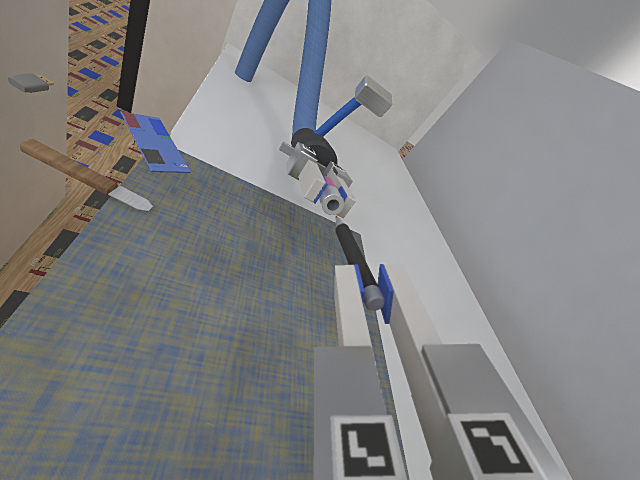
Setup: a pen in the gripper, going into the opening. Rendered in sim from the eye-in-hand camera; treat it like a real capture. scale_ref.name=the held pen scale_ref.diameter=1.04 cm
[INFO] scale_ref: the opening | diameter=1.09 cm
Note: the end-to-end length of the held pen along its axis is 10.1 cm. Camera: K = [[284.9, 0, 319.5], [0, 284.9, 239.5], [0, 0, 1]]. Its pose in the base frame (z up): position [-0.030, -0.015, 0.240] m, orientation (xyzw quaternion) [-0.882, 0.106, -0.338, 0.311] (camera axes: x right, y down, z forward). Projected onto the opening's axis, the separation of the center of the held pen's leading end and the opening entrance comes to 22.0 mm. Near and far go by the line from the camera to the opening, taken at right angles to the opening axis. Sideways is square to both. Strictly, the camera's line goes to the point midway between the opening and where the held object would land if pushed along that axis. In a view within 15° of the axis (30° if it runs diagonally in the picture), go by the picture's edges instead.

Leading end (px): [336, 216]
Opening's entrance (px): [333, 205]
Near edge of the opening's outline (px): [330, 199]
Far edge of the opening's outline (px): [335, 210]
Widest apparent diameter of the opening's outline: 12 px
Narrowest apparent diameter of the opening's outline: 11 px
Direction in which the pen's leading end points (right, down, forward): [-0.15, -0.51, 0.84]
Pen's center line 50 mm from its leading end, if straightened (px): [350, 249]
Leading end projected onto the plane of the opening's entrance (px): [331, 204]
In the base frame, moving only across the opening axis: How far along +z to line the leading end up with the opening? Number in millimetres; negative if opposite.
0.6
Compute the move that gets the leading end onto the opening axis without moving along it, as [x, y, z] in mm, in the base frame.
[1.6, -0.7, 0.6]
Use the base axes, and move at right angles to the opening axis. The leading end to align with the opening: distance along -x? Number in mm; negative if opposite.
-1.6
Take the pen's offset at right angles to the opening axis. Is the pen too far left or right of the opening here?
left
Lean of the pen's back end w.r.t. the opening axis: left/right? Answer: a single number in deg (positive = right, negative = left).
0
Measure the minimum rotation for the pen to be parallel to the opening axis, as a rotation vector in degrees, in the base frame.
[0, 0, 0]
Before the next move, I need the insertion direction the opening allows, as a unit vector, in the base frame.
[0.44, 0.86, -0.25]
